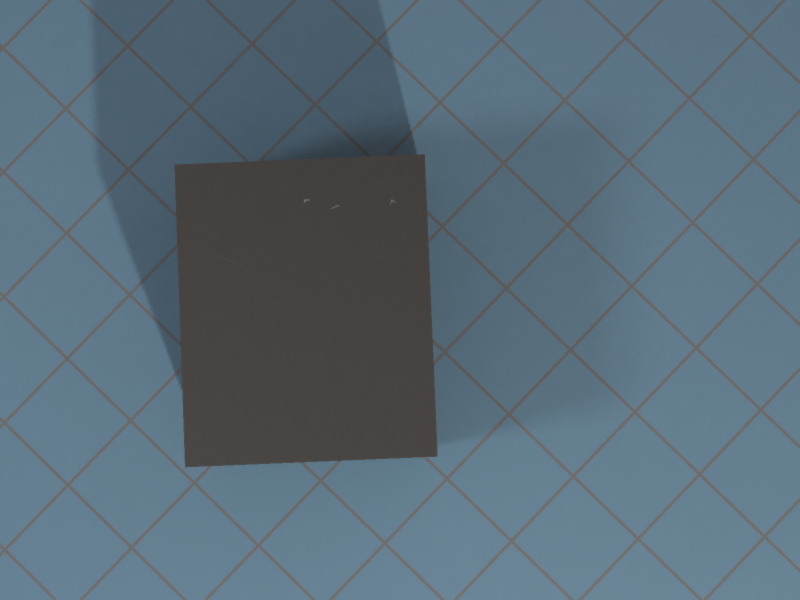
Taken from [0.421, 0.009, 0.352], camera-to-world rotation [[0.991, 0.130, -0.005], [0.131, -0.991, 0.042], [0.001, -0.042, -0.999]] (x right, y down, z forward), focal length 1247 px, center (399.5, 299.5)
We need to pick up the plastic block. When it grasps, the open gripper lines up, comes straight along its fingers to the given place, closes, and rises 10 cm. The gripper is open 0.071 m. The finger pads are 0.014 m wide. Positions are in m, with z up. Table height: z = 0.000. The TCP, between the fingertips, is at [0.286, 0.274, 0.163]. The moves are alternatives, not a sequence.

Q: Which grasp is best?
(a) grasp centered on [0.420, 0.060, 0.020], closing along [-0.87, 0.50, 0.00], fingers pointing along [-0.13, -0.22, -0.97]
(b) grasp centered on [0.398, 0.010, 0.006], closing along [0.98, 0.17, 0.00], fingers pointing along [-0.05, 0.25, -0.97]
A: (b)

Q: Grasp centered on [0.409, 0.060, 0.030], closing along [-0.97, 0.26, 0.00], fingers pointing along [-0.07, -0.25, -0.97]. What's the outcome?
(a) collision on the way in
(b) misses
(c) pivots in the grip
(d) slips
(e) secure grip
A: d

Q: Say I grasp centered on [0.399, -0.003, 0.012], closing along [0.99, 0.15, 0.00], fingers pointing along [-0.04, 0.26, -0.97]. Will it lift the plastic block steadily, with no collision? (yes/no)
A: yes

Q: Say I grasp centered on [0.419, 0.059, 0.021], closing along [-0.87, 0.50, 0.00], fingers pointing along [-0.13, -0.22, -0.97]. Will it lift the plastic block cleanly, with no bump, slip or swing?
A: No.

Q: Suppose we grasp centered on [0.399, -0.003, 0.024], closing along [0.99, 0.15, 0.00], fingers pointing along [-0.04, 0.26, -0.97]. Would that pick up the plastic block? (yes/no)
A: yes

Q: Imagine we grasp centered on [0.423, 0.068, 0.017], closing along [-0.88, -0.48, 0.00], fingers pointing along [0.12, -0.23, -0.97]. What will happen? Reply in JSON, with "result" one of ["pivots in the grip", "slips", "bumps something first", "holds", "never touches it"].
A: {"result": "bumps something first"}

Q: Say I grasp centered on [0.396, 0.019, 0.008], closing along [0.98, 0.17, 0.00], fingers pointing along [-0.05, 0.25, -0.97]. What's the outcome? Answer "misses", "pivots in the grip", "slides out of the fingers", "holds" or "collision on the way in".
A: holds

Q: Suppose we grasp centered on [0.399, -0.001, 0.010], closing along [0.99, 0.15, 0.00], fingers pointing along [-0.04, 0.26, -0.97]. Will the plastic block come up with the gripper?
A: Yes.
